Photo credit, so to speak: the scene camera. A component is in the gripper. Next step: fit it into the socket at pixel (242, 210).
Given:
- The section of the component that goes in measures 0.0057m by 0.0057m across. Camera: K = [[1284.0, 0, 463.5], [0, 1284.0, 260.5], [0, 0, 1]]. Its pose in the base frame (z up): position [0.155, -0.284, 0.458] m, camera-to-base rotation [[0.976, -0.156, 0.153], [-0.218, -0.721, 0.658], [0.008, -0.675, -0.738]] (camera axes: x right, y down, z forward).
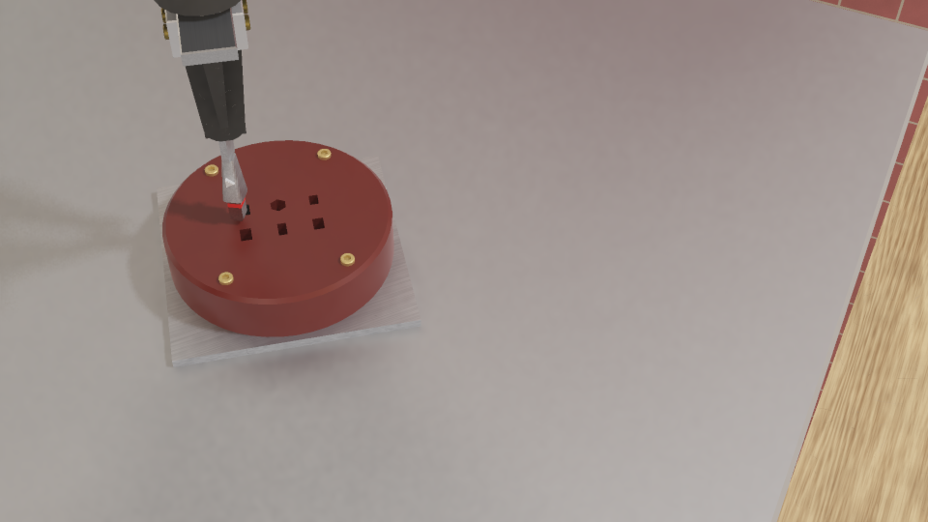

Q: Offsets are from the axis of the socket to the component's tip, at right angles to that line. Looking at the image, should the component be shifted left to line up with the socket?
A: No

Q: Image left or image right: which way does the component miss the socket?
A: Image left

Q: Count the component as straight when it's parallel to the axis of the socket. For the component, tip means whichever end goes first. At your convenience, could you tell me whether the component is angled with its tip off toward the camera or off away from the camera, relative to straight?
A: Toward

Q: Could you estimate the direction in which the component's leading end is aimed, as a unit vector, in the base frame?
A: [0.00, -0.07, -1.00]

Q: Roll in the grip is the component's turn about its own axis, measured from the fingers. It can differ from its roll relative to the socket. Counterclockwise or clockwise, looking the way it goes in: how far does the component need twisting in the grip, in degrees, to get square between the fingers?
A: counterclockwise, 20 degrees

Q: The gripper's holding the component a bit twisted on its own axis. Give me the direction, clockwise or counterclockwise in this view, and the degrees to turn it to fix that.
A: Counterclockwise, 20°

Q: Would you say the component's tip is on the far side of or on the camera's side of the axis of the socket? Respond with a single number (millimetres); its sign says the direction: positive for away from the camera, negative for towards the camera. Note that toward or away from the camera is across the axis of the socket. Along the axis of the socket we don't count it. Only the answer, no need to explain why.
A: -5.8

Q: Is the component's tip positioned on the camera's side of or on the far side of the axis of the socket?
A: camera's side

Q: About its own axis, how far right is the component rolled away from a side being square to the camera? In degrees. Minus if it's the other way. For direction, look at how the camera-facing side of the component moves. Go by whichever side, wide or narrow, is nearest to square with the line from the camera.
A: -22

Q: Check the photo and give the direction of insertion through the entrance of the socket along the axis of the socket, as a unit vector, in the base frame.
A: [0.00, 0.00, -1.00]

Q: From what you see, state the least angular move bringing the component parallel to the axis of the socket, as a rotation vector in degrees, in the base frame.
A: [4, 0, 0]

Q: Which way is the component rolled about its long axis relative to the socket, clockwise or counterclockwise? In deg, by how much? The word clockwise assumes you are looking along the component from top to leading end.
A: 21 deg clockwise

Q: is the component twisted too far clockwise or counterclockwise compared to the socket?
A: clockwise

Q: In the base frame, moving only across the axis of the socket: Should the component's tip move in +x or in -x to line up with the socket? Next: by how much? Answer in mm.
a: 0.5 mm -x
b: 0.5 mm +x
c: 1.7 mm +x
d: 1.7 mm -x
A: c
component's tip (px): (239, 218)
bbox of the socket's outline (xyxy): [234, 204, 250, 216]
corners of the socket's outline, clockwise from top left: (234, 206), (248, 204), (250, 214), (235, 216)
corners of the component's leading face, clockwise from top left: (236, 215), (244, 215), (242, 221), (234, 220)
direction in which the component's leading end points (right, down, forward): [0.01, 0.73, 0.69]
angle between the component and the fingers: 11 deg
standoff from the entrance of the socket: 1.5 mm
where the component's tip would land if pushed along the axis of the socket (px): (239, 220)
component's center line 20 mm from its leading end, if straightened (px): (233, 183)
